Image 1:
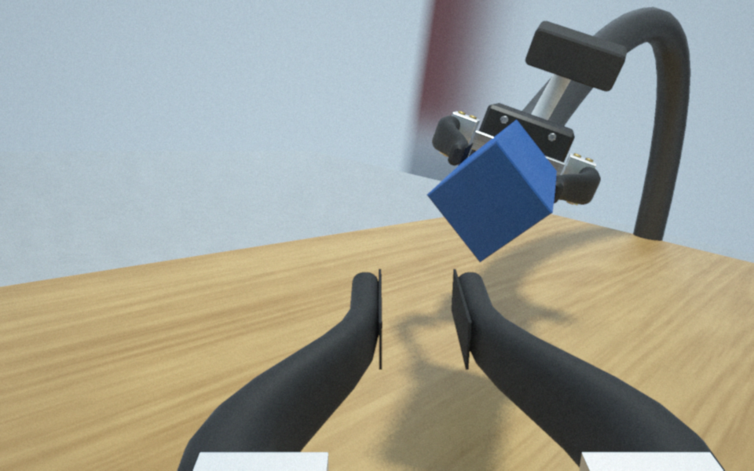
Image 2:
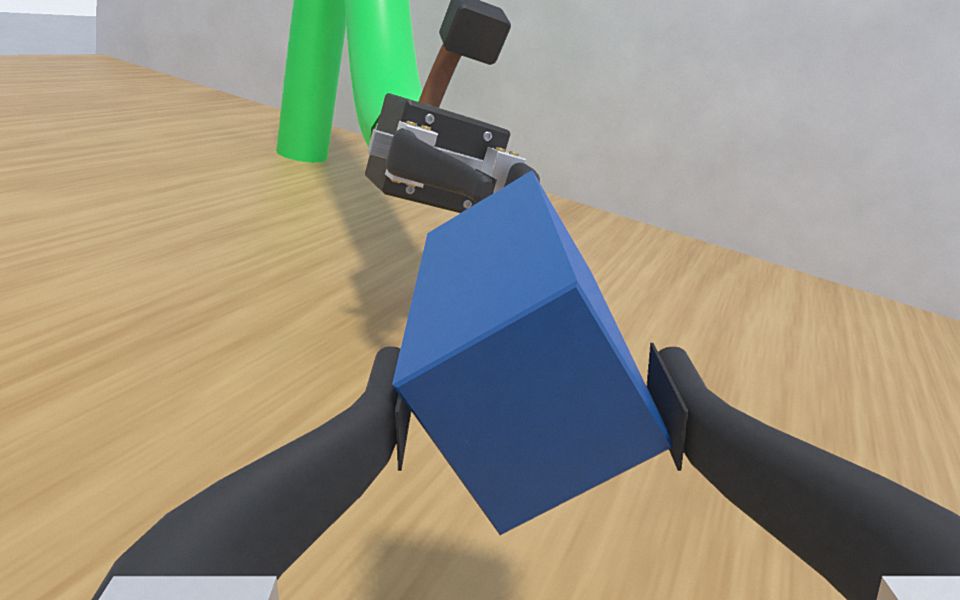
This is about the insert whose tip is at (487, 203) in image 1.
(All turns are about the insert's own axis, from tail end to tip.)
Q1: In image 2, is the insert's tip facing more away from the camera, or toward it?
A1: away

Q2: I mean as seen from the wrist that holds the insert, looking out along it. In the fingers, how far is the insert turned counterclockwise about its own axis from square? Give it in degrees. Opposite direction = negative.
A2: 31
